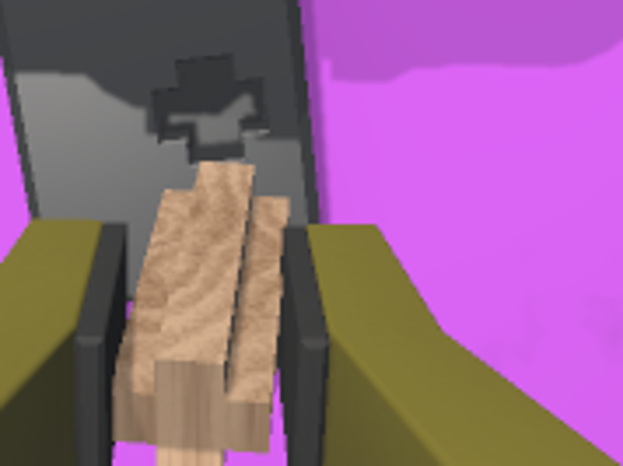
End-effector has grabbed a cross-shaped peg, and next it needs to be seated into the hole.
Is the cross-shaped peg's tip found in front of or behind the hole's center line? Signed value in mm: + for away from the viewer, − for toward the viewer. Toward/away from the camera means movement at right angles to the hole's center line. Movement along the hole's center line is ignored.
+0.9

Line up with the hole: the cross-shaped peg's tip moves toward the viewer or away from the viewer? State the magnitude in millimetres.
toward, 0.9 mm

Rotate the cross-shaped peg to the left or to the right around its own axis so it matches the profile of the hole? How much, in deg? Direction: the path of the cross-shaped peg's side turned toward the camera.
left, 8 degrees

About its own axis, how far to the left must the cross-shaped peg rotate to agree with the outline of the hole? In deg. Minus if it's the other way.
+8

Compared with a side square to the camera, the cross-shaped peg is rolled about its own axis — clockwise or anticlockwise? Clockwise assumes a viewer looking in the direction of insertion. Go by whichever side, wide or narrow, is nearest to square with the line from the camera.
anticlockwise

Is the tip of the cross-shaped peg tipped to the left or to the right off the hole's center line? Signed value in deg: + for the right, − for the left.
+6

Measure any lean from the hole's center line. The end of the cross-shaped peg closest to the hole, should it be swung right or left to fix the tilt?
It should be swung left.

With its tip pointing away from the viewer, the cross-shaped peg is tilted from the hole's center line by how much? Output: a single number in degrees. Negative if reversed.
-12

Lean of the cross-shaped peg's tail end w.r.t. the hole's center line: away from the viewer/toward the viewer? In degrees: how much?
away, 12 degrees

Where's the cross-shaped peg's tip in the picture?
(226, 215)

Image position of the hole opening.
(210, 112)

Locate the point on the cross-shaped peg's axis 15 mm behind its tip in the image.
(209, 310)

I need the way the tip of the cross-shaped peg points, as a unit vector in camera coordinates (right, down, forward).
[0.08, -0.48, 0.87]

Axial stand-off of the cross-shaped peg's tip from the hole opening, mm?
33.6 mm

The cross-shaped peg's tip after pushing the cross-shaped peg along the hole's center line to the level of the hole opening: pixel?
(223, 118)
